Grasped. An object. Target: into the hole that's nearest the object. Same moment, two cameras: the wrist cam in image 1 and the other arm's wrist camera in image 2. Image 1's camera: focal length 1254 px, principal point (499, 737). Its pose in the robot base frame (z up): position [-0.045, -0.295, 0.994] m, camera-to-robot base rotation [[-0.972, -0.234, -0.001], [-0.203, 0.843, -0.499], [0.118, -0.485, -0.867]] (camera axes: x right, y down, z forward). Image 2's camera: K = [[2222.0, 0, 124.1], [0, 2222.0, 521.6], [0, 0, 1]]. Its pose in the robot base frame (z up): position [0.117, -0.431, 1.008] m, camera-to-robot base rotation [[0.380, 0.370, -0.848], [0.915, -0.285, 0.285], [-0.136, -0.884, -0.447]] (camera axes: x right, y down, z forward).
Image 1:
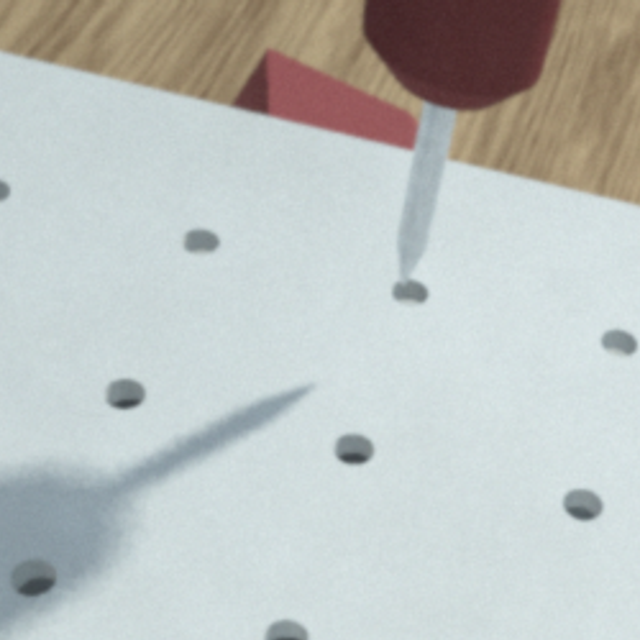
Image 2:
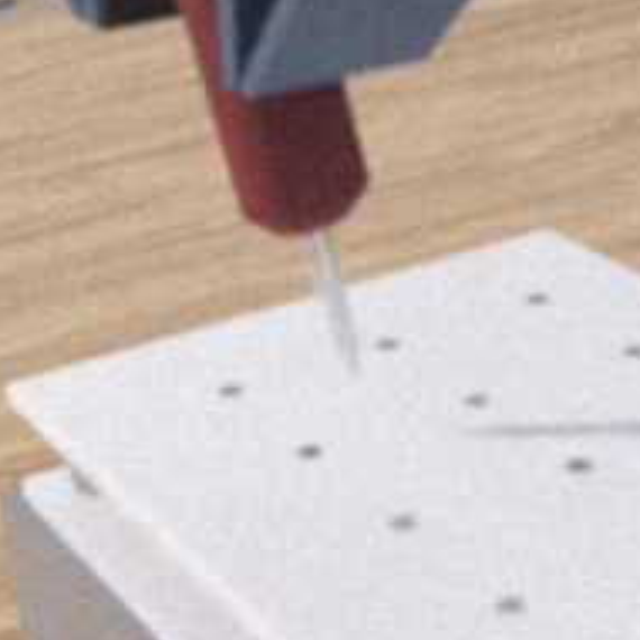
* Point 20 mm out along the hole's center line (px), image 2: (286, 216)

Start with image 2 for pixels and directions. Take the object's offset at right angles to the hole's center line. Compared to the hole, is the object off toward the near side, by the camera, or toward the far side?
Toward the far side, 2 mm.

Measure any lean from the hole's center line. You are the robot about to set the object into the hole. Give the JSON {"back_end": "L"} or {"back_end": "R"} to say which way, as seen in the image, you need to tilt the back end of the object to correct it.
{"back_end": "R"}
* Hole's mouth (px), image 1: (409, 292)

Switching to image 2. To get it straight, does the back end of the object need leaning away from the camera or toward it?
Toward the camera

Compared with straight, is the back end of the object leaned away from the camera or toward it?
Away from the camera
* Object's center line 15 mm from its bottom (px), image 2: (308, 206)

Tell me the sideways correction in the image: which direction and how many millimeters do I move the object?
Left, 4 mm
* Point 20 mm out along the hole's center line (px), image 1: (429, 17)
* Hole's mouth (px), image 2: (312, 451)
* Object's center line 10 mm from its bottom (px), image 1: (433, 141)
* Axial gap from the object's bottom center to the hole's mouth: 5 mm
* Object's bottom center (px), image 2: (356, 379)
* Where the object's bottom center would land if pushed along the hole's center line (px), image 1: (399, 339)
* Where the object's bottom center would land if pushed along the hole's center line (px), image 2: (362, 433)
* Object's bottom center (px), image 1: (403, 283)
